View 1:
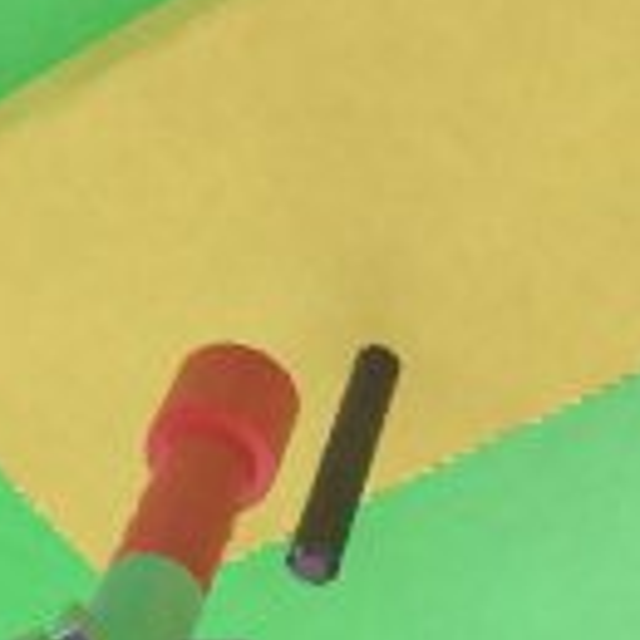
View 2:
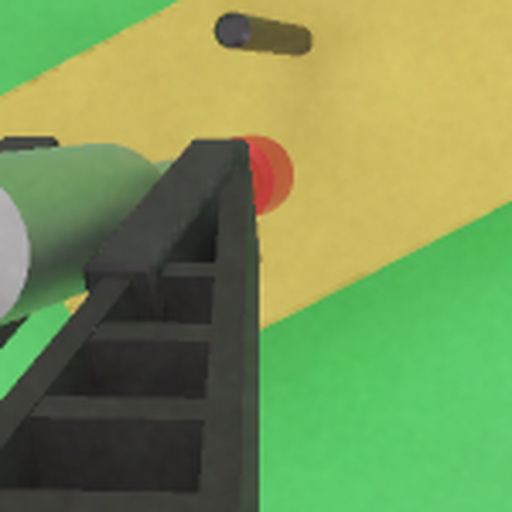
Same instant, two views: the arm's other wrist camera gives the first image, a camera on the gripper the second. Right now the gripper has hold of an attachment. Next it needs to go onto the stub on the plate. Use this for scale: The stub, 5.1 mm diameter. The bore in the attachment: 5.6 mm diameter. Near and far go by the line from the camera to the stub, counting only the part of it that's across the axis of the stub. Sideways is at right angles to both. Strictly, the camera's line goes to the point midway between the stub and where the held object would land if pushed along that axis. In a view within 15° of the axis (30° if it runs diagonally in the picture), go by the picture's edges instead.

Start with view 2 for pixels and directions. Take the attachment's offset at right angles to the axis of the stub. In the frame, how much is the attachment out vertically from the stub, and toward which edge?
19.8 mm, toward the bottom edge

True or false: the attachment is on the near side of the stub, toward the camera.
True

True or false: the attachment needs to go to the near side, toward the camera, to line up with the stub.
False

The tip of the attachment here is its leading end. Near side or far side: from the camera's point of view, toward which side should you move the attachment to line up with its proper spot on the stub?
Far side
